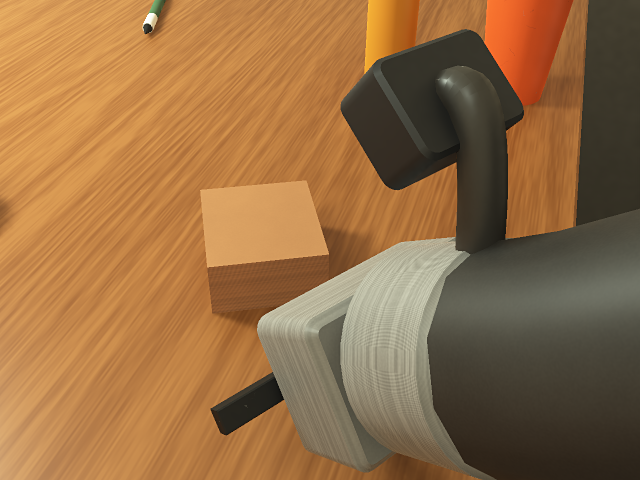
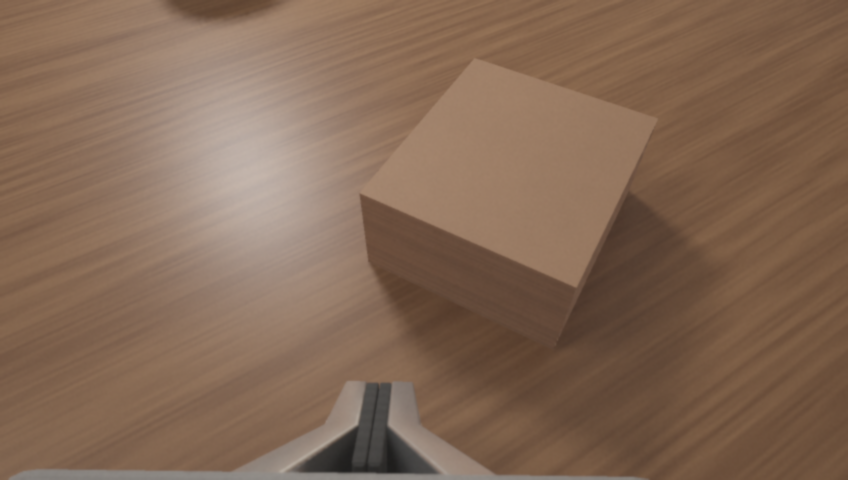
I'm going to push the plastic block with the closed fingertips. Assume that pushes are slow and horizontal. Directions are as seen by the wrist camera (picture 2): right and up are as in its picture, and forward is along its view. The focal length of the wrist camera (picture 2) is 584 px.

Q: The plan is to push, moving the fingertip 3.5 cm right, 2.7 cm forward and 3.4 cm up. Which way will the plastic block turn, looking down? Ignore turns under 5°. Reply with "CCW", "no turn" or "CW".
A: CCW

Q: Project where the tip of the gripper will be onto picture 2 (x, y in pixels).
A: [522, 244]

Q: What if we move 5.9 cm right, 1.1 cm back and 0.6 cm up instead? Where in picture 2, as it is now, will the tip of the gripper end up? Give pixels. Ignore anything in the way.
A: [677, 389]

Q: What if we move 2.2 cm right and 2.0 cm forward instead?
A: [476, 383]
